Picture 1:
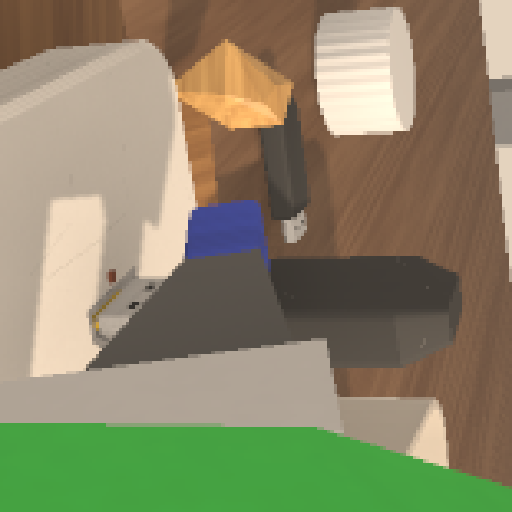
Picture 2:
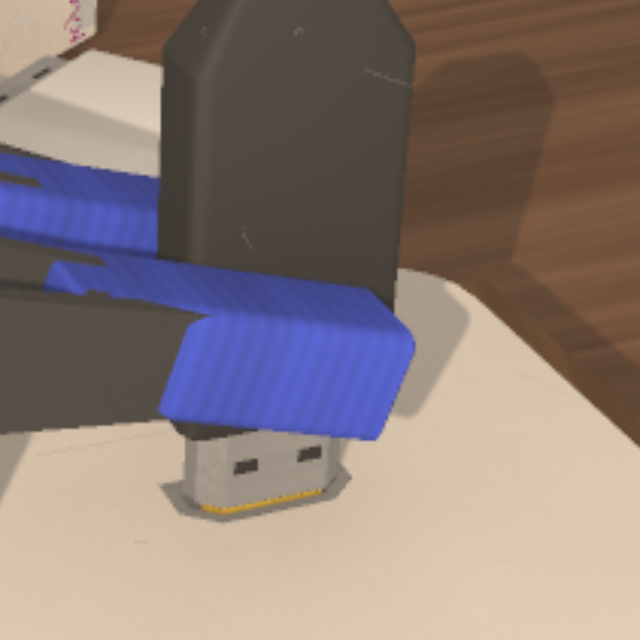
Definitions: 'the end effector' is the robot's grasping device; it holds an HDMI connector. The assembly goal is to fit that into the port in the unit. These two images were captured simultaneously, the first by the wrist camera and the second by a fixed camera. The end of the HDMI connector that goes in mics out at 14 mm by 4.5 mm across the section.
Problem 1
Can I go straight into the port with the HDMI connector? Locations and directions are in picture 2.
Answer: Yes. It's lined up and straight, so guide it straight in.
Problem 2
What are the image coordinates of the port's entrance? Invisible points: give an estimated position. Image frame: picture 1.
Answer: [116, 310]
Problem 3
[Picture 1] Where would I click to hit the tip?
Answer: [118, 310]
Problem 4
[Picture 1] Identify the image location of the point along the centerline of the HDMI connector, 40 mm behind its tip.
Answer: [387, 308]
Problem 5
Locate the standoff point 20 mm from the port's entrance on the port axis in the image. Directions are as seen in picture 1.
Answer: [244, 310]
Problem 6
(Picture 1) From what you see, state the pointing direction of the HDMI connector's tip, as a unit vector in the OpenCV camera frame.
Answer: [-0.93, 0.07, 0.36]
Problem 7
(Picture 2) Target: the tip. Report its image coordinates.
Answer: [264, 487]
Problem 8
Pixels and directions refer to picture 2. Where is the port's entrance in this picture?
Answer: [261, 489]
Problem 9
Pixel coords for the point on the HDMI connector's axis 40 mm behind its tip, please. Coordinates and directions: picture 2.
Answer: [287, 81]
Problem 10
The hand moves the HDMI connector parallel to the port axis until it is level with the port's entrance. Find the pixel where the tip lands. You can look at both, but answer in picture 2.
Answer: [264, 488]
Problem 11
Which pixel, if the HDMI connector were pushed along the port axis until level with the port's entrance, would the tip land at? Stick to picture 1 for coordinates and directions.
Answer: [117, 310]
